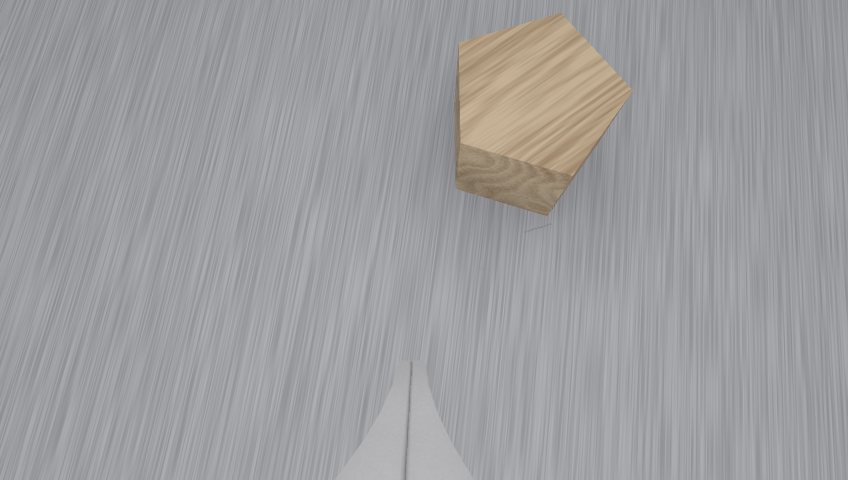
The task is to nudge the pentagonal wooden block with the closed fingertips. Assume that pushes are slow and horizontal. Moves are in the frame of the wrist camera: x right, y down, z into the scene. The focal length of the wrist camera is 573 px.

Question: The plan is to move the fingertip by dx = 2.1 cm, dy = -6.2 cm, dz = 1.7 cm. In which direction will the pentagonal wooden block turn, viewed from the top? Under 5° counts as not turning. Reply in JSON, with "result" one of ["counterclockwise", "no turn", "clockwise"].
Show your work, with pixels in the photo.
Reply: The push goes from (411, 365) to (480, 149).
In the photo, it goes mostly up.
The center of mass is at (526, 120).
The push's line passes left of the center of mass.
Pushing up, left of the center of mass, turns it clockwise.
Answer: {"result": "clockwise"}
